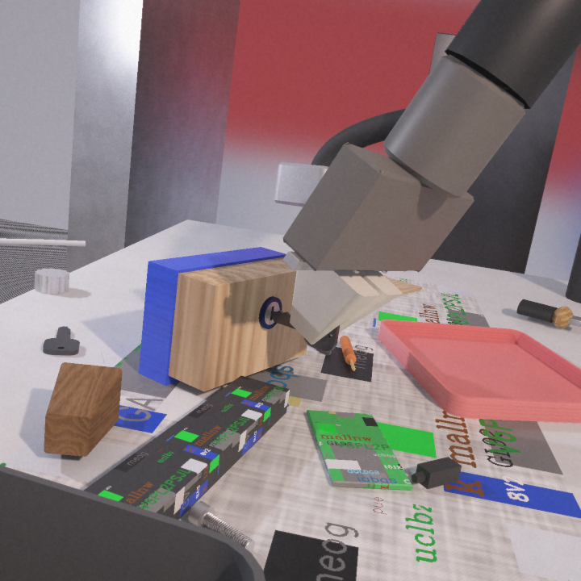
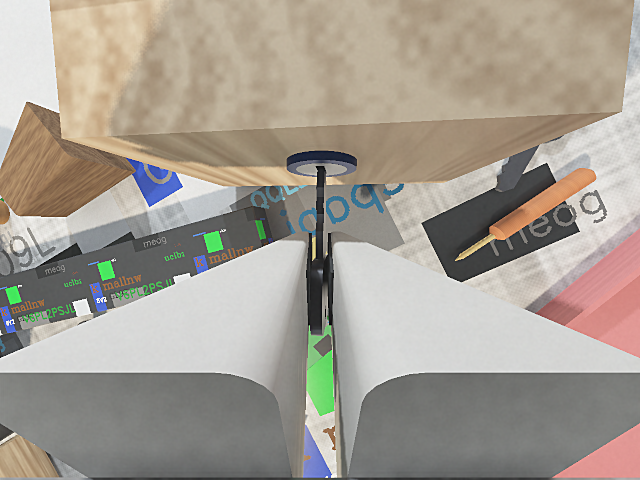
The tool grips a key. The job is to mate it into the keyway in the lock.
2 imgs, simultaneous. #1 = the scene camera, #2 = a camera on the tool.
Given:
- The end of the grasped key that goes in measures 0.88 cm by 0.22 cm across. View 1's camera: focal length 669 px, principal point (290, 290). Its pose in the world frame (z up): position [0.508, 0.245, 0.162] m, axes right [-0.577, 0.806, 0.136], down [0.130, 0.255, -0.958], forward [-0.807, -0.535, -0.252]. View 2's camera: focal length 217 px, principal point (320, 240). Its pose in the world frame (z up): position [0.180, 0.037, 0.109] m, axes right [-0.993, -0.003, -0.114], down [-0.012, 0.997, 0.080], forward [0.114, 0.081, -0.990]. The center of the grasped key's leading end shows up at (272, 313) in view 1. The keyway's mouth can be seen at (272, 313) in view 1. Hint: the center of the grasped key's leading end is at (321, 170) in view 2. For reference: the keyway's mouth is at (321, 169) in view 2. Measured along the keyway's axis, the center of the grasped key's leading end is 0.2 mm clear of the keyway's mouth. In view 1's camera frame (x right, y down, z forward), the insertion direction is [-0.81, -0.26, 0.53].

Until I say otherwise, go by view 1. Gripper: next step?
It's lined up and straight, so push it straight in.

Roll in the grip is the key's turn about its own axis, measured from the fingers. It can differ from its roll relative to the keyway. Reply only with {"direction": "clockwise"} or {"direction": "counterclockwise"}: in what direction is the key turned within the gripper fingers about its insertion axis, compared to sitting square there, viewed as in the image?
{"direction": "counterclockwise"}
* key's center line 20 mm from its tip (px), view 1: (298, 322)
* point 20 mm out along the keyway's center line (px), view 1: (298, 322)
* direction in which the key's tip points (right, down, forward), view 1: [-0.80, -0.26, 0.54]
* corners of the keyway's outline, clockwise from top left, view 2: (315, 166), (324, 165), (326, 173), (319, 173)
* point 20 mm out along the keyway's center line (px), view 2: (321, 238)
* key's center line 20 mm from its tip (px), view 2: (321, 238)
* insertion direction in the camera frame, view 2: [0.00, -1.00, -0.08]
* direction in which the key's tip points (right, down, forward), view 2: [0.01, -1.00, -0.08]
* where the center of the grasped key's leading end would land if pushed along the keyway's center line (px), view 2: (321, 169)
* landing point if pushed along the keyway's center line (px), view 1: (272, 313)
